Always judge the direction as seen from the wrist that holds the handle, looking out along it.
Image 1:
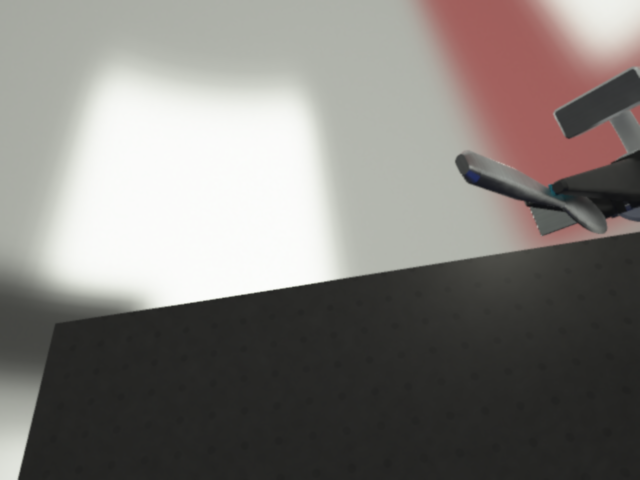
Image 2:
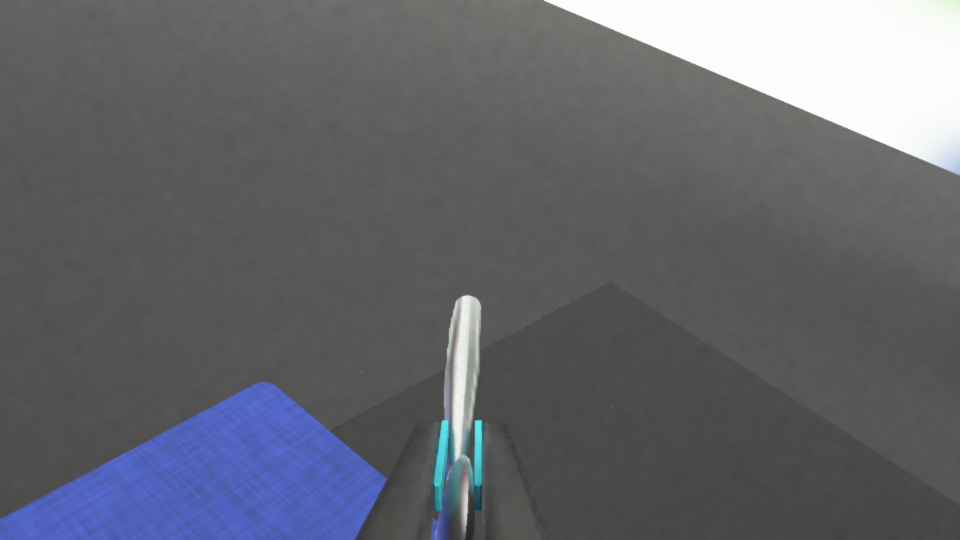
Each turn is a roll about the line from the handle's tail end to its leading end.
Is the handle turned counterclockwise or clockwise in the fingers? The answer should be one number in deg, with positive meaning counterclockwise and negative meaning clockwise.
-13
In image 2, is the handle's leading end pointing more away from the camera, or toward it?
Away
